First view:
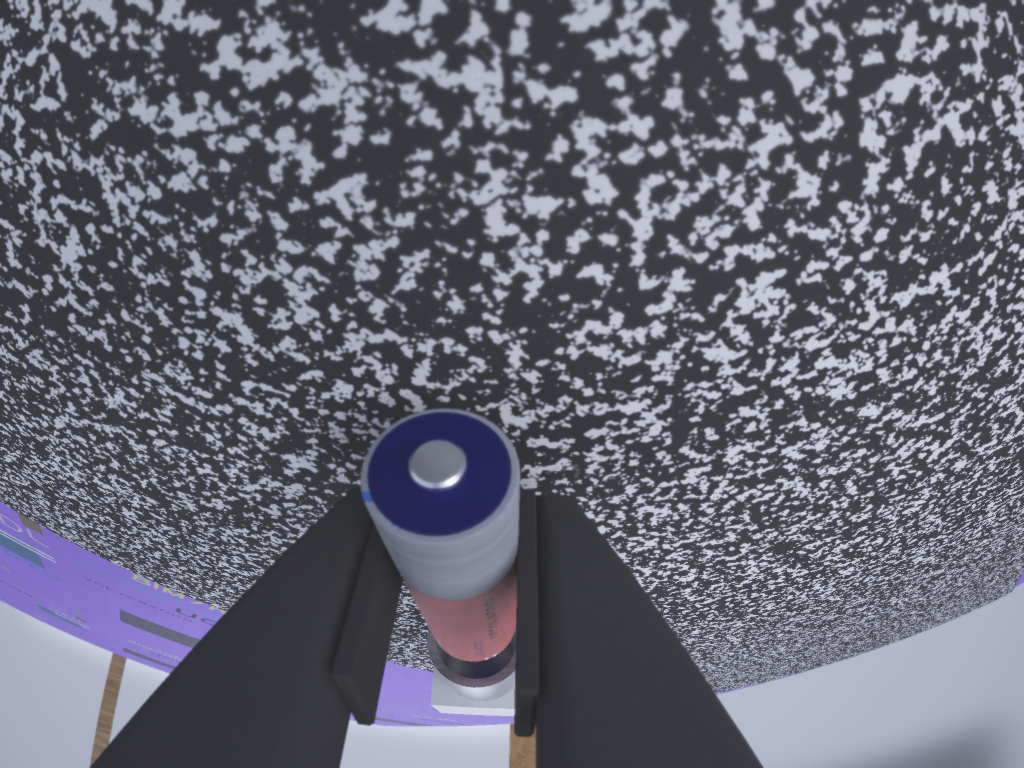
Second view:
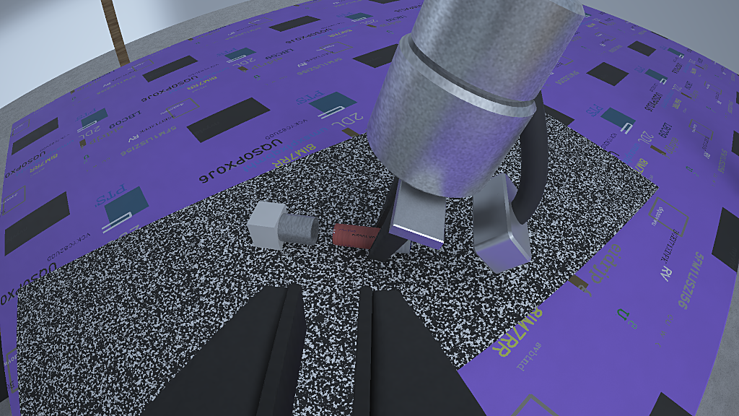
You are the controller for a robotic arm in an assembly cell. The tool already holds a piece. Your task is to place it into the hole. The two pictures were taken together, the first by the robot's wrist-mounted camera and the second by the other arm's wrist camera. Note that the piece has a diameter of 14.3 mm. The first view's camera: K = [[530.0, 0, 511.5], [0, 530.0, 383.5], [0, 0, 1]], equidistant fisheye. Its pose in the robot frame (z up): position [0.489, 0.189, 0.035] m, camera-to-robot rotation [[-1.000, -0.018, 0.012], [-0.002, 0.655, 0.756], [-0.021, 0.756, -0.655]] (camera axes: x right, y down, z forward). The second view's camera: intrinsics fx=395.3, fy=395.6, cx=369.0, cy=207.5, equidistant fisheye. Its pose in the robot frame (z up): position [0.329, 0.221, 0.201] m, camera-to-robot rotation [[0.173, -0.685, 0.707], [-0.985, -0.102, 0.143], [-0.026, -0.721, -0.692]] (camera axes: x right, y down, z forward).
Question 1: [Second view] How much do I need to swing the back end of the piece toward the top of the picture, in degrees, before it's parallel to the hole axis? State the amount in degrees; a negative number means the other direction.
0
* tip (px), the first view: (473, 622)
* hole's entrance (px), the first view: (476, 640)
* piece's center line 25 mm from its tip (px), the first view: (461, 571)
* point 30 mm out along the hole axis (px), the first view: (463, 593)
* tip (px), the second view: (334, 234)
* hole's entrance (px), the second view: (314, 231)
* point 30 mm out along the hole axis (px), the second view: (359, 236)
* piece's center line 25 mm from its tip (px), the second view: (372, 238)
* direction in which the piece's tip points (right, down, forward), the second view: [-0.98, -0.10, 0.14]
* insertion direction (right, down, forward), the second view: [-0.98, -0.10, 0.14]
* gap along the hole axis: 13.7 mm
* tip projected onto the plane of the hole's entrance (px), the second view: (314, 231)
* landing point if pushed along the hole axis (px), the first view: (478, 639)
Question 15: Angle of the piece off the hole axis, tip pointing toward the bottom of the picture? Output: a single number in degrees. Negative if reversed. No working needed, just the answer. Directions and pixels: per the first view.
0
